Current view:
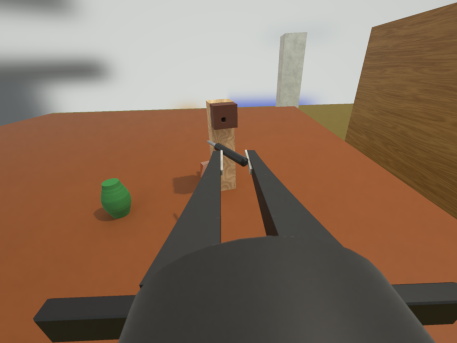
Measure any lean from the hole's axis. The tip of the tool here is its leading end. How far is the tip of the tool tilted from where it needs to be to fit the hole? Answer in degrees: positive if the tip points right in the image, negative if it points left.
-16.7°

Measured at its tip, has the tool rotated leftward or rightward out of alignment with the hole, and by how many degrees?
Leftward, 16.7°

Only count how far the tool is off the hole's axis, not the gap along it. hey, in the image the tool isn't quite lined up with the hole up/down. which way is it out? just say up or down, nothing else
down

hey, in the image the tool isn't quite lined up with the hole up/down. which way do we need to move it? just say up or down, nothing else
up

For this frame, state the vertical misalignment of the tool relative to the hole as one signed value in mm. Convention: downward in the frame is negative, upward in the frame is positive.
-11.6 mm

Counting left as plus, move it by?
-26.0 mm

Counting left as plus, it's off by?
26.0 mm
